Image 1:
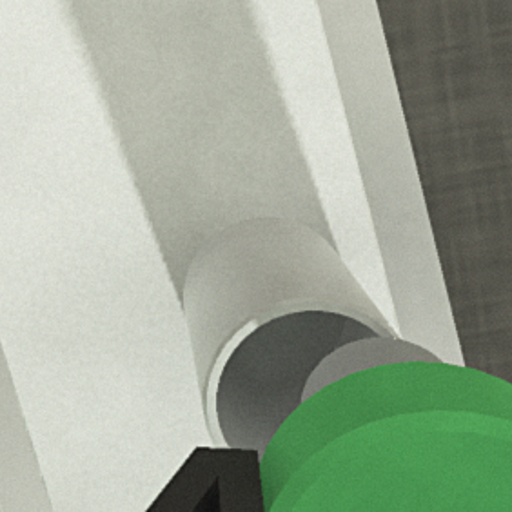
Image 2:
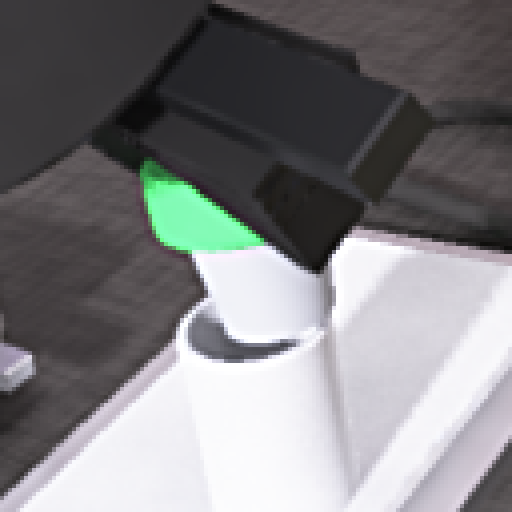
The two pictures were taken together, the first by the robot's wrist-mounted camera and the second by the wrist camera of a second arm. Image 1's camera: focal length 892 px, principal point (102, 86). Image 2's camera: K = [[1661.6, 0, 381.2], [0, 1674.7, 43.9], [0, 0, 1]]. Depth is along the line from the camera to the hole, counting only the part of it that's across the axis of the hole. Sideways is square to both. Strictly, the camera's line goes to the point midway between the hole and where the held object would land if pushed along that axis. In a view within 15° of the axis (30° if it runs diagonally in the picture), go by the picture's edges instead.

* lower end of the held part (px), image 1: (382, 414)
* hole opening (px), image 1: (311, 401)
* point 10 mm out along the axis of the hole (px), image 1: (334, 453)
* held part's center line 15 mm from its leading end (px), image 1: (414, 503)
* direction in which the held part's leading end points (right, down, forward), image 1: [0.12, -0.14, 0.98]
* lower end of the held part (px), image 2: (280, 311)
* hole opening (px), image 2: (253, 321)
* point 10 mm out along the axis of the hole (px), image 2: (242, 262)
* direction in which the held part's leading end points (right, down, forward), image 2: [0.22, 0.92, 0.32]
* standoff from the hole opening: 3.6 mm
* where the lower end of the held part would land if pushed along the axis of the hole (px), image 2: (285, 333)
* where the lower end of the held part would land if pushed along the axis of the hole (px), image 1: (372, 396)
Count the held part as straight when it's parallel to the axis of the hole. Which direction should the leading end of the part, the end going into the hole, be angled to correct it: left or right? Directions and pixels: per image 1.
left
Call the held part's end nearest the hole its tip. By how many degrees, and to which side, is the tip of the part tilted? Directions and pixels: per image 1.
5° to the right
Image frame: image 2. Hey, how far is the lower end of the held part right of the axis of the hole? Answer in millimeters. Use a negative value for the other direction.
4.1
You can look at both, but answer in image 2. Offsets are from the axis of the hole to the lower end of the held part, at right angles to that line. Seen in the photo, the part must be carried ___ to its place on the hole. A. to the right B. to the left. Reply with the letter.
B
